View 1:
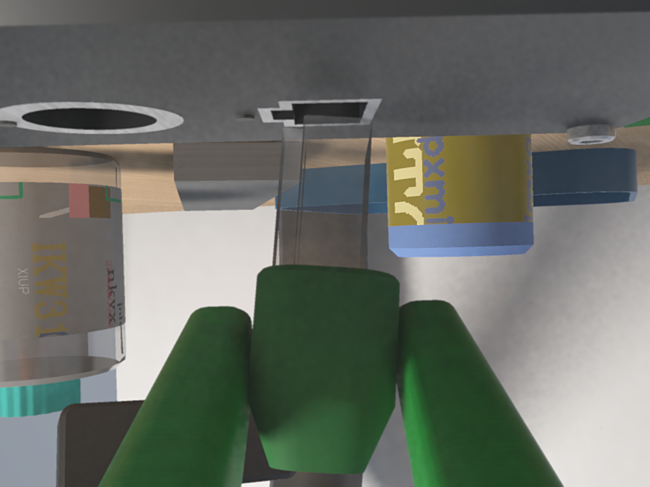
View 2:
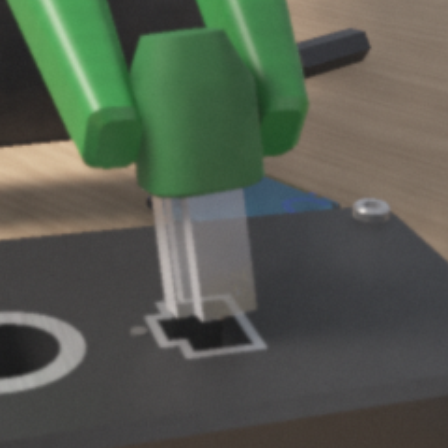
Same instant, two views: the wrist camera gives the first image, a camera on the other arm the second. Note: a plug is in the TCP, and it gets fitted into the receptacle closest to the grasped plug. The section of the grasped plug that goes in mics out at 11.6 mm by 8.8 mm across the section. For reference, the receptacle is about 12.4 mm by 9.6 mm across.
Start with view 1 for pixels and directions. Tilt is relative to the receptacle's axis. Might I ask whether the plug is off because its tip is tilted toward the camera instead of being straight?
No

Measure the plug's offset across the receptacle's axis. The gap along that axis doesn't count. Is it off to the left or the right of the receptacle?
right

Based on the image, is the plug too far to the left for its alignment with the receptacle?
No

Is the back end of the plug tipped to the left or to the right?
left
